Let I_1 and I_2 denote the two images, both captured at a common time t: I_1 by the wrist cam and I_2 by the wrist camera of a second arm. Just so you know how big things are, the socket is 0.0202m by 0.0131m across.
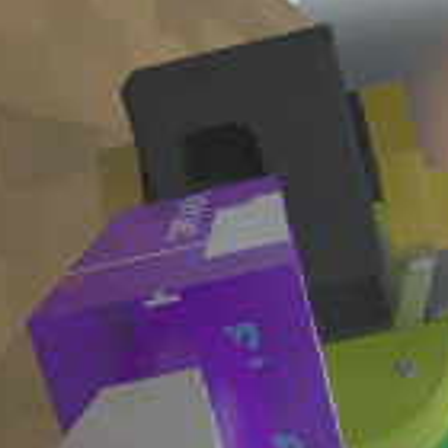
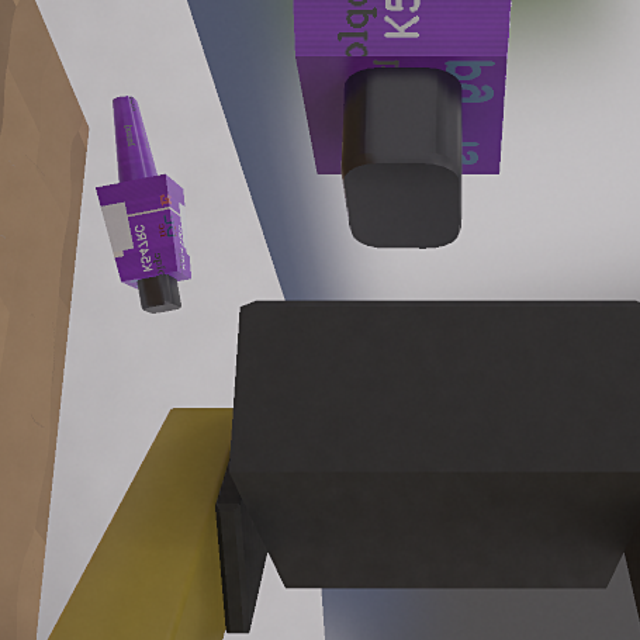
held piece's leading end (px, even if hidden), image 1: [224, 240]
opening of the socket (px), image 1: [227, 183]
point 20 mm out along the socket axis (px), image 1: [219, 225]
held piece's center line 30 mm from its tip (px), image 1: [209, 337]
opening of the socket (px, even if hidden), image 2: [401, 388]
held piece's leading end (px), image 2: [403, 208]
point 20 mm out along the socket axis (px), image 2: [403, 220]
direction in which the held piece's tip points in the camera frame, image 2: [0.00, 0.93, -0.37]
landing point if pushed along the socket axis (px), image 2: [401, 380]
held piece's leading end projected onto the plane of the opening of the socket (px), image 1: [231, 195]
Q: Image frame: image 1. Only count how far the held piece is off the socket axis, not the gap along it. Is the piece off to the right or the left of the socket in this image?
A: The right
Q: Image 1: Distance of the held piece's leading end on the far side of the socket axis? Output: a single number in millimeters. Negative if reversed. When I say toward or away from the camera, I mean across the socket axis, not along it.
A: 2
